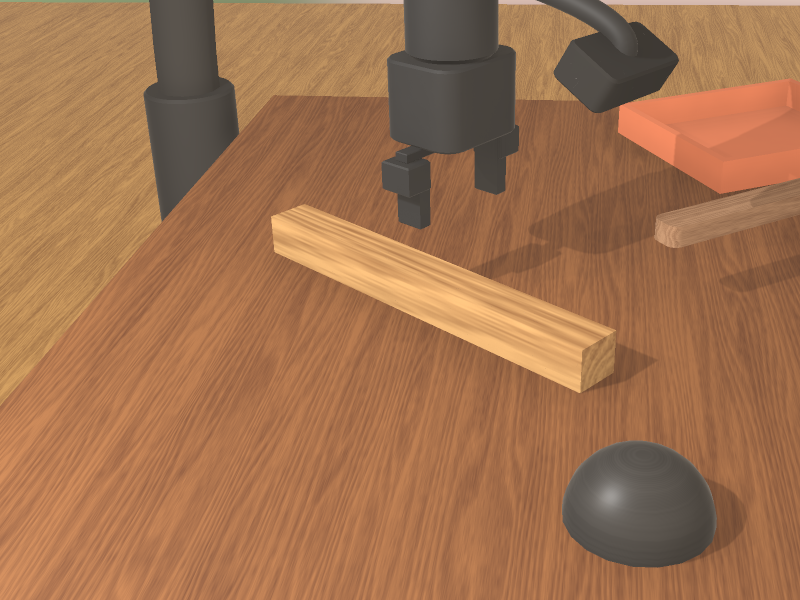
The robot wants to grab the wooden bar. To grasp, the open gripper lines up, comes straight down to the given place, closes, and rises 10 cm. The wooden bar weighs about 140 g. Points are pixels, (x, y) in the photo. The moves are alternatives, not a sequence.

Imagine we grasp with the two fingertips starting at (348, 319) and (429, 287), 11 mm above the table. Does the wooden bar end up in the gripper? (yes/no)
no

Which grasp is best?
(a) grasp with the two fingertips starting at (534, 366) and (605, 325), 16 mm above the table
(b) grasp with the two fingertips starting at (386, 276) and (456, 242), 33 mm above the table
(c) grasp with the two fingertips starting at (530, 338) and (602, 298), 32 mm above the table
(a)

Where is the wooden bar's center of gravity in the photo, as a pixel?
(424, 286)

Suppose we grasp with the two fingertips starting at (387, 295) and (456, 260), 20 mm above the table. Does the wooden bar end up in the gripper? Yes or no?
Yes

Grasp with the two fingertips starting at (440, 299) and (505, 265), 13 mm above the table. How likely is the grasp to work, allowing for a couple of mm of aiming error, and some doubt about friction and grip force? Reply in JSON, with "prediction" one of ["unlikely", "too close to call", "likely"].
{"prediction": "unlikely"}

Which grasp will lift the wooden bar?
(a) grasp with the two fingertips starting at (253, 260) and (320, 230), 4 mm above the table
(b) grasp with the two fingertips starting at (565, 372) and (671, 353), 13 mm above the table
(a)
